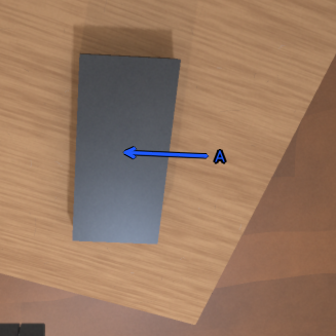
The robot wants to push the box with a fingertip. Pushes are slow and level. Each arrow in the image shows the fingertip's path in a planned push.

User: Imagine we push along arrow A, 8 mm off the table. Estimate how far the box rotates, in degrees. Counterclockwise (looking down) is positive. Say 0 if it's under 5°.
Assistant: 0
